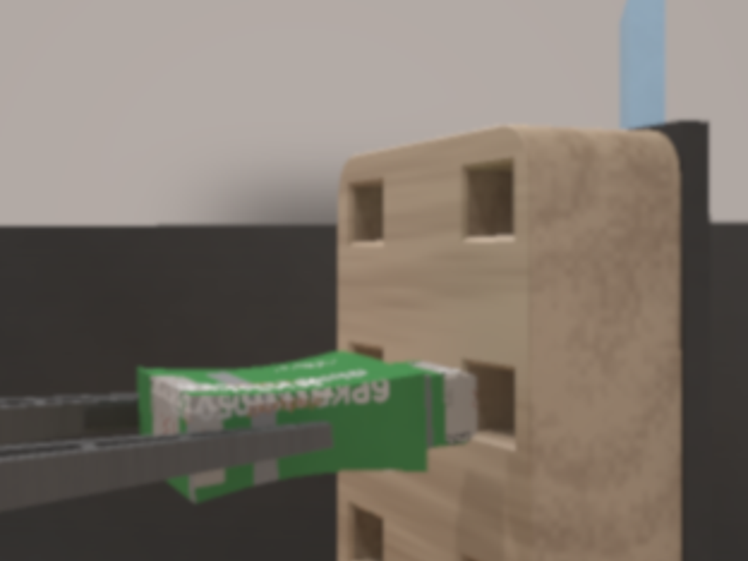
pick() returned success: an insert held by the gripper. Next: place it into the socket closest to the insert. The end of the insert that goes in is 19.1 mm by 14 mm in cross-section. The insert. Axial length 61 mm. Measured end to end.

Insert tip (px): [457, 398]
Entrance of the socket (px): [487, 402]
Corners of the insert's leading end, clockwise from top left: [438, 366], [475, 375], [477, 433], [440, 420]
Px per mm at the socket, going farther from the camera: 2.5
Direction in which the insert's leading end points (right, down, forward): [0.93, -0.05, 0.36]
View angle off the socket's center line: 60°
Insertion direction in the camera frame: [0.93, 0.01, 0.36]
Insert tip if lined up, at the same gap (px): [454, 404]
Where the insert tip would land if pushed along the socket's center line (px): [490, 397]
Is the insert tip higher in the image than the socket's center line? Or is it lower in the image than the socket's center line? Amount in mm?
Higher, 1 mm
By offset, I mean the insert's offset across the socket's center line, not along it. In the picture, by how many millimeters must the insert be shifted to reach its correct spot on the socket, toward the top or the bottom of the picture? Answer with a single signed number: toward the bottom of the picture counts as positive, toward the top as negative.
+1 mm
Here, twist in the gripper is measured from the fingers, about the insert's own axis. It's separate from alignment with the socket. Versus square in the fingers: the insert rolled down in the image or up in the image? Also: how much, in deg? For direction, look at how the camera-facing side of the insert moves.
0°
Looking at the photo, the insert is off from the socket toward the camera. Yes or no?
Yes
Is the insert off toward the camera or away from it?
toward
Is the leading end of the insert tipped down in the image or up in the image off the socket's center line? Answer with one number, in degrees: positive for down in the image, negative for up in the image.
-3
